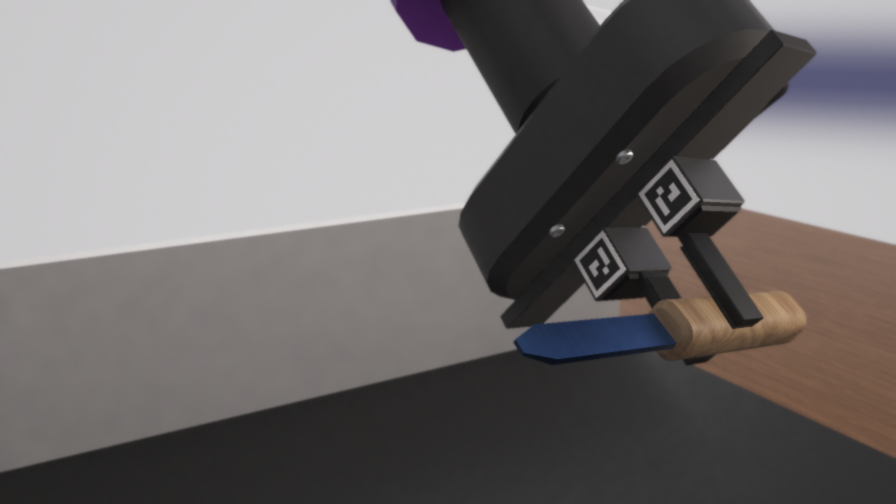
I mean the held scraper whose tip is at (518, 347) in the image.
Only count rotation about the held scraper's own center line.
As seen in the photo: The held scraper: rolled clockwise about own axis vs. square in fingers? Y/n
No

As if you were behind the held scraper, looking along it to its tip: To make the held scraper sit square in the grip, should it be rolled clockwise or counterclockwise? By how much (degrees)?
Counterclockwise, 8°
